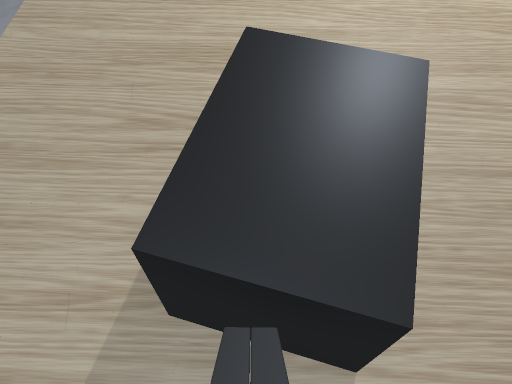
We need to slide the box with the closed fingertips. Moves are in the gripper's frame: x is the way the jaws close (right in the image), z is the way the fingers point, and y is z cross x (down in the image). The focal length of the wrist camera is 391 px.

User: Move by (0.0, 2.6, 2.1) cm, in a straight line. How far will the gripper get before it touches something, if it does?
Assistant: All the way

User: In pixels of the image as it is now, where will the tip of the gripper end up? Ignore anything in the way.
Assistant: (250, 359)

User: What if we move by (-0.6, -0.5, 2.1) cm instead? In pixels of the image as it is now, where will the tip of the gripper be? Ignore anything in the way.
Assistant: (236, 296)

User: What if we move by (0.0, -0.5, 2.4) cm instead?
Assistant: (251, 291)
